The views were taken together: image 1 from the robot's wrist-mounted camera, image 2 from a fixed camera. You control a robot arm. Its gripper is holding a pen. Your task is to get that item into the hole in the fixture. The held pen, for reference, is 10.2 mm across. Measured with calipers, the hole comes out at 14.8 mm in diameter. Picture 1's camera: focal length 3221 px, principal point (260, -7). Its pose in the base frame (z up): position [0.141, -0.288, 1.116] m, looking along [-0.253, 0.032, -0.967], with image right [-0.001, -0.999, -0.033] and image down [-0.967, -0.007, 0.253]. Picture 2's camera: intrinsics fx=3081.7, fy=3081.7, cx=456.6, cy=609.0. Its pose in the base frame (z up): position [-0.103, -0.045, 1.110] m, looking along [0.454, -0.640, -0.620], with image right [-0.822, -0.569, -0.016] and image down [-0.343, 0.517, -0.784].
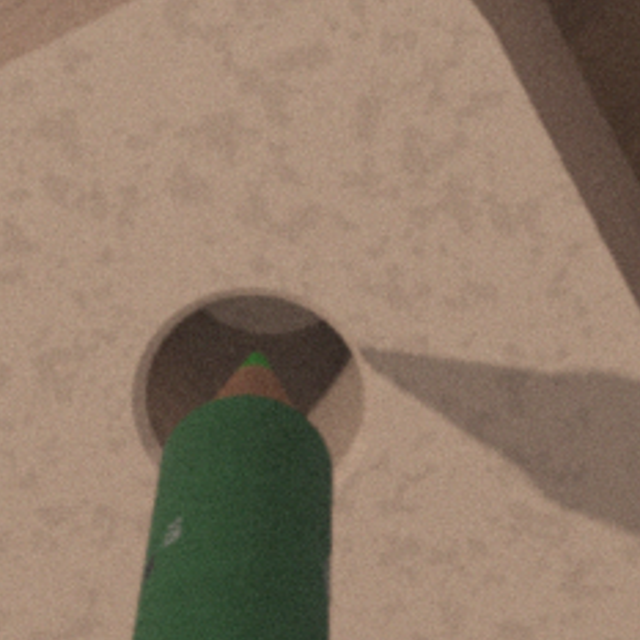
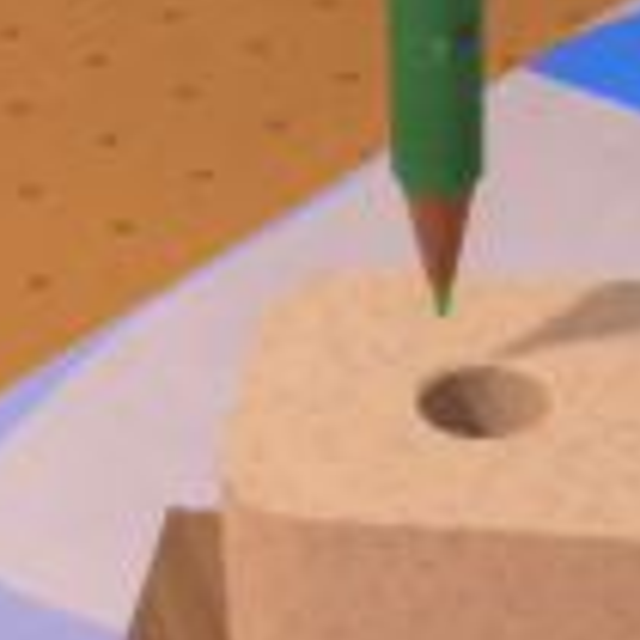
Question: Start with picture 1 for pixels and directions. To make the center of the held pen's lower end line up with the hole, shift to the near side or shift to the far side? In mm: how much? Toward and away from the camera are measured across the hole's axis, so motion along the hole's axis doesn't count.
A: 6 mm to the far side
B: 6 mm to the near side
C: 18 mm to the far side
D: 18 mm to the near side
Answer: A
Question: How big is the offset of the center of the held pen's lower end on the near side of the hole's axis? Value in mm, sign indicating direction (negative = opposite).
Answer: 6
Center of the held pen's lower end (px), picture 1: (257, 360)
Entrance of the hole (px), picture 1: (254, 402)
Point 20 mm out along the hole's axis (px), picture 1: (242, 525)
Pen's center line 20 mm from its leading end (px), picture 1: (245, 485)
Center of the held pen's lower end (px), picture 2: (441, 315)
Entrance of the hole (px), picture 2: (486, 396)
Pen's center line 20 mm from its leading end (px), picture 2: (438, 158)
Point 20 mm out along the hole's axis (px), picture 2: (484, 244)
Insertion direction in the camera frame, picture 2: [0.02, 0.78, 0.62]
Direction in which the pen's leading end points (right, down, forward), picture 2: [0.02, 0.78, 0.62]
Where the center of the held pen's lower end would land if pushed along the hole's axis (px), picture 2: (443, 377)
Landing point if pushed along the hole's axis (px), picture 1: (261, 314)
